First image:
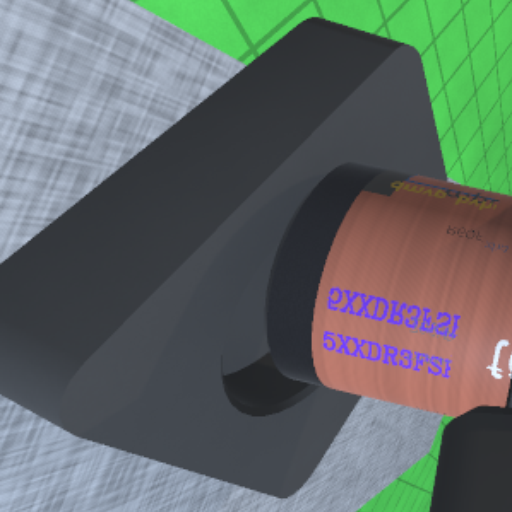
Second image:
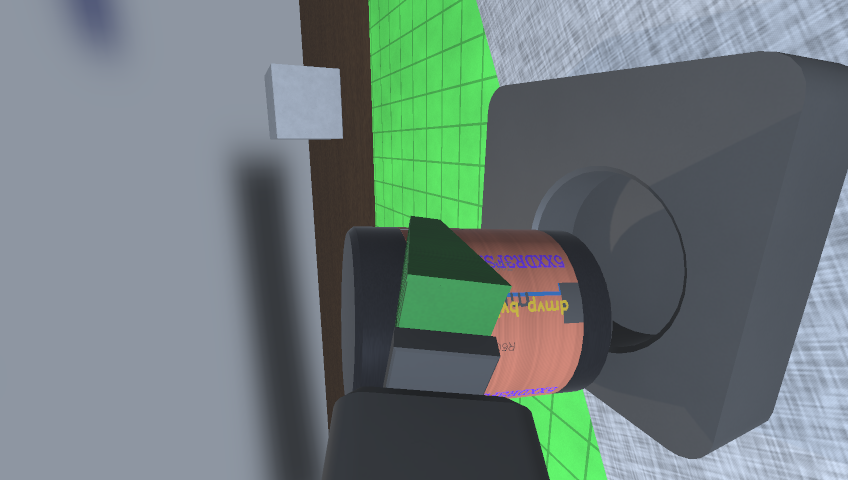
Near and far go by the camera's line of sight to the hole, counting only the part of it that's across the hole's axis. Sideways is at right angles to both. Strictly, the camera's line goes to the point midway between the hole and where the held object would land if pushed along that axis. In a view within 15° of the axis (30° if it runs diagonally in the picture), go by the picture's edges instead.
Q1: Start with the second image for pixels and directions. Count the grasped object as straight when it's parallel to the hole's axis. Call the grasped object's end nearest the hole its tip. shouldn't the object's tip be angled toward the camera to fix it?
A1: no

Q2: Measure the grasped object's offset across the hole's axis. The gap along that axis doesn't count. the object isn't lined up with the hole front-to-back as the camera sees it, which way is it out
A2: back, away from the camera

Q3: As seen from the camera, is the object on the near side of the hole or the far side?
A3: far

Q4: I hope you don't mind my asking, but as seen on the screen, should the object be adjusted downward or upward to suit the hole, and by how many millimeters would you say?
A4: Upward, 16 mm

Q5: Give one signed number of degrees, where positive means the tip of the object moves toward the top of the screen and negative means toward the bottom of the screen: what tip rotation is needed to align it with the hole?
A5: 8.7

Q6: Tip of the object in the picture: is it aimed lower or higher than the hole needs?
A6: lower
